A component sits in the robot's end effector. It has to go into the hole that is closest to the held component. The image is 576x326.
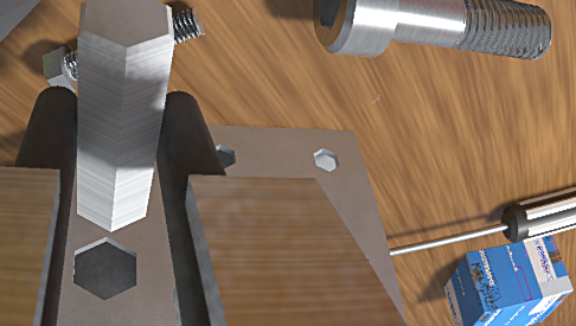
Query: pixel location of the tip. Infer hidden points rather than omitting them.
(111, 201)

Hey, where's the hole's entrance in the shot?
(105, 267)

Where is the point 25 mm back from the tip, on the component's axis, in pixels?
(116, 140)

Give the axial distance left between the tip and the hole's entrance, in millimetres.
41

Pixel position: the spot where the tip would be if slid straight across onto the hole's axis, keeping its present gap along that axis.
(111, 197)

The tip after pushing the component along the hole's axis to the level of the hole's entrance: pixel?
(105, 271)

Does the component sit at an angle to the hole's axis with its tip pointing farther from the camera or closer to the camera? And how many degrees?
0.1 degrees farther

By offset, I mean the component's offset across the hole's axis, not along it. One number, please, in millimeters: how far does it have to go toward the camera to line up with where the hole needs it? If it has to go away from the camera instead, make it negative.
-1 mm

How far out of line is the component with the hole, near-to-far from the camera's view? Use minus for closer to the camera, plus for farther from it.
-1 mm
